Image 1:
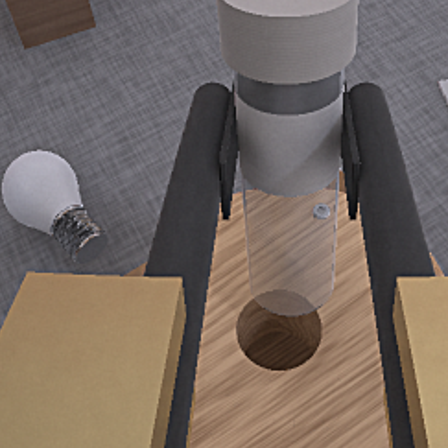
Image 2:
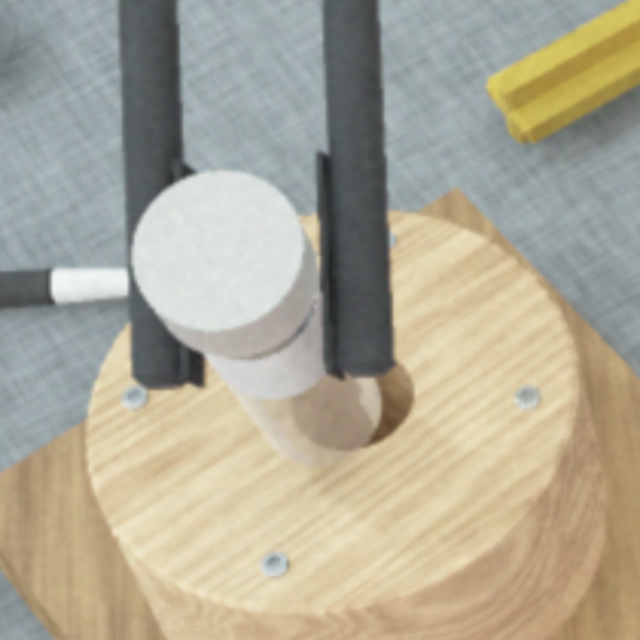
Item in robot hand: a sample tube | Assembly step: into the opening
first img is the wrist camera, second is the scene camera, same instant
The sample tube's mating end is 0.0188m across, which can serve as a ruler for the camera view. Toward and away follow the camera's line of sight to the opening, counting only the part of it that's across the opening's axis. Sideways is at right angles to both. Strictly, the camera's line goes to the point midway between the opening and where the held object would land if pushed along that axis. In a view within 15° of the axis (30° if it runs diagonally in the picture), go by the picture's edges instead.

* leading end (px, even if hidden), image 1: (291,285)
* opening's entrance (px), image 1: (279,329)
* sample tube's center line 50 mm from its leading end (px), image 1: (289,104)
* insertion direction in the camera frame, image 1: [-0.02, 0.57, 0.82]
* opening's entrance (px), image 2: (352,399)
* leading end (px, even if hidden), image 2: (321,410)
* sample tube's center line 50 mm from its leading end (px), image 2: (255,307)
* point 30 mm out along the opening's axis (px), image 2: (313,287)
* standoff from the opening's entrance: 8.6 mm
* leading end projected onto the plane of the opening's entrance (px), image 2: (333,440)
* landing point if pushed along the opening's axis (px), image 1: (290,298)

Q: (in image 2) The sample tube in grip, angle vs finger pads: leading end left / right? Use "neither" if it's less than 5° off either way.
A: neither

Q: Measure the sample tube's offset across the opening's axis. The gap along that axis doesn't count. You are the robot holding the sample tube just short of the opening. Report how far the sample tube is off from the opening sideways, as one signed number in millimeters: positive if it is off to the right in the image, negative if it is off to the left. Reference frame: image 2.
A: -5.1 mm

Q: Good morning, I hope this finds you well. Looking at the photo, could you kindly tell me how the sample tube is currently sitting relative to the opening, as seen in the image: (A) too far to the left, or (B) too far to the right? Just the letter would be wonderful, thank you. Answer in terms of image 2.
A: A

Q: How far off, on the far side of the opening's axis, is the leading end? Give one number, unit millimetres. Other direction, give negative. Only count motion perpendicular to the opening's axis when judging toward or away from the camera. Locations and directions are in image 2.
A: -6.5

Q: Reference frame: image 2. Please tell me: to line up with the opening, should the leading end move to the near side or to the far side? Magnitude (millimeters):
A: far side, 6.5 mm

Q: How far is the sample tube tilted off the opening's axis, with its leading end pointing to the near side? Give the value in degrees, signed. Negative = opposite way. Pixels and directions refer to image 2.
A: -17

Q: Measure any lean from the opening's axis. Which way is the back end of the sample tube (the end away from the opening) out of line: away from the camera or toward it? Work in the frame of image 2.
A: Toward it
